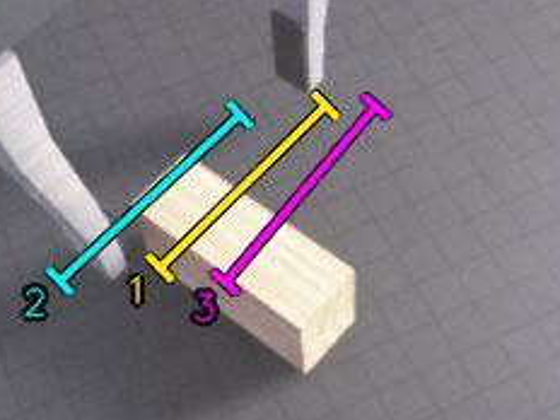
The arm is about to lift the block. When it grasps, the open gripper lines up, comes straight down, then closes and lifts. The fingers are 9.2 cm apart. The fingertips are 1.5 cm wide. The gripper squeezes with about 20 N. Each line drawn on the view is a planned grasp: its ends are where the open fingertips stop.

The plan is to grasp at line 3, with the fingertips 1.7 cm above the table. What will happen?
A finger hits the block on the way in.
